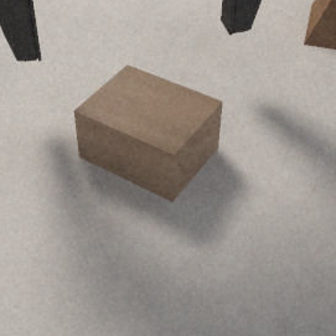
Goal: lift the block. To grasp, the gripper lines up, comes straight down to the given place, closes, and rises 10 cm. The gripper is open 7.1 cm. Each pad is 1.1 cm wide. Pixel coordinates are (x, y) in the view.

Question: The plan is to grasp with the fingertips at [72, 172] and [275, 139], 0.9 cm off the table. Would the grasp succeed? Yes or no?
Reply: No
